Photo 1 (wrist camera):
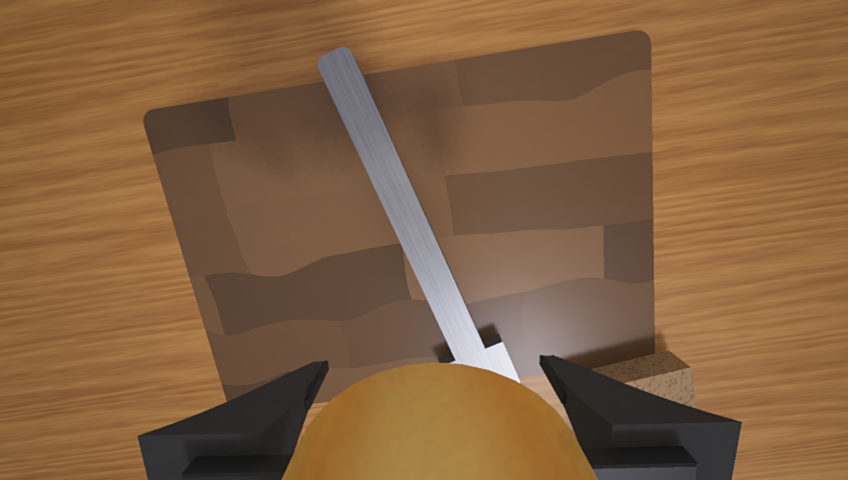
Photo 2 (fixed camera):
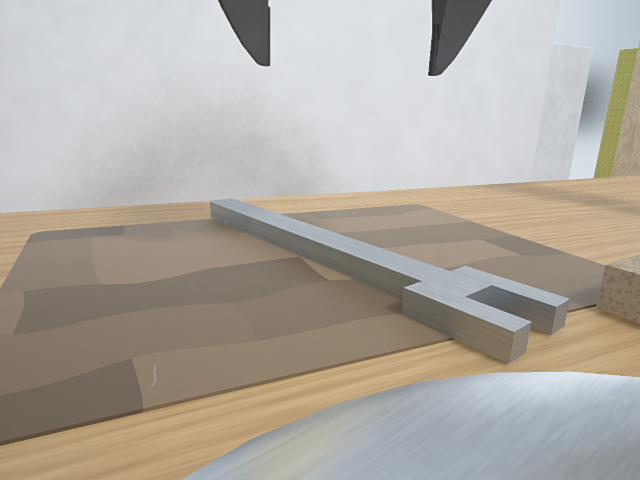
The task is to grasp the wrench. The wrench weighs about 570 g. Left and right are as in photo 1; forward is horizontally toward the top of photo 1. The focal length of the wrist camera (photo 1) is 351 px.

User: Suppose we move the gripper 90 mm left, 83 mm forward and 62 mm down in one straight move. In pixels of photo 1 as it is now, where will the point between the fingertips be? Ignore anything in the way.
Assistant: [257, 148]

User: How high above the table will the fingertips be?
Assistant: 38 mm

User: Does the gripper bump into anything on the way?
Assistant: No

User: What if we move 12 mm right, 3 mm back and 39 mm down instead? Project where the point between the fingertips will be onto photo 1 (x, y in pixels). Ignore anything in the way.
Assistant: [457, 324]

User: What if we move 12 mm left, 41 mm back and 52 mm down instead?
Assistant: [410, 376]

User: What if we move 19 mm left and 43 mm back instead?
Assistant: [386, 454]

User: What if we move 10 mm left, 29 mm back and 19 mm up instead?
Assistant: [405, 465]
